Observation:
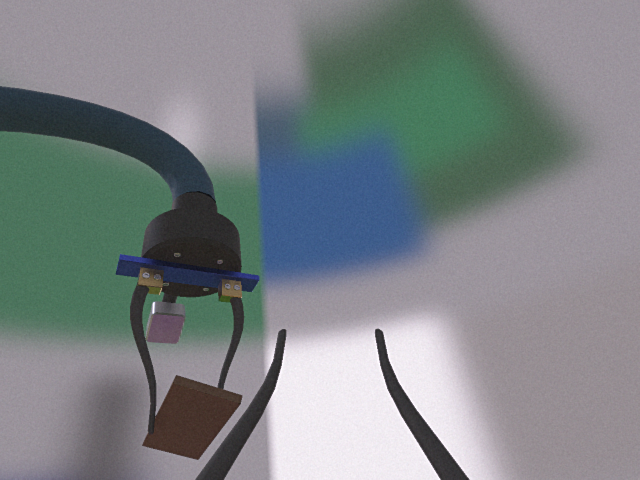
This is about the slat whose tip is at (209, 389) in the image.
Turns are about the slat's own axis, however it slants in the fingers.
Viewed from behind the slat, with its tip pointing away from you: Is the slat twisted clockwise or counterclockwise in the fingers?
counterclockwise
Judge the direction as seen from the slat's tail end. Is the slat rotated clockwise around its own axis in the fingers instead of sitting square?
no
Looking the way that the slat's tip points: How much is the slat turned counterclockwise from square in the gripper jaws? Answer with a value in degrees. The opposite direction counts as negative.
17.6
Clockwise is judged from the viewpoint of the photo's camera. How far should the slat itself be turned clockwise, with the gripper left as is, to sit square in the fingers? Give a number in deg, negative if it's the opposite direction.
-17.6
